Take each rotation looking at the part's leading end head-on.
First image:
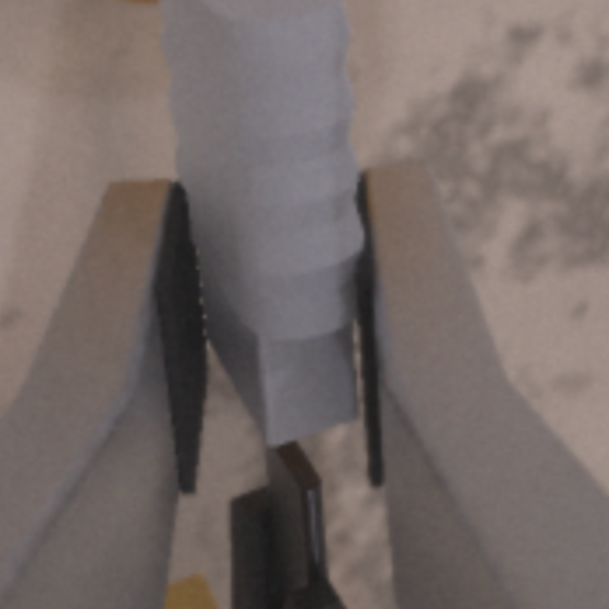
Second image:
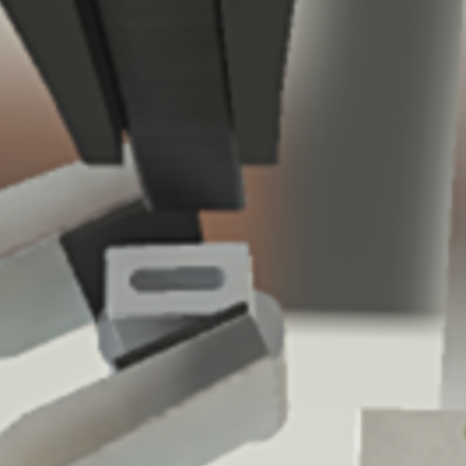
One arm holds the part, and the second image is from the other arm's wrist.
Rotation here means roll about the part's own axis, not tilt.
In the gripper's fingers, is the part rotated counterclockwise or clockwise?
Clockwise

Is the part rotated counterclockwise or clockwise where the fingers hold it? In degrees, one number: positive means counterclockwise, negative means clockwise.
-22.3
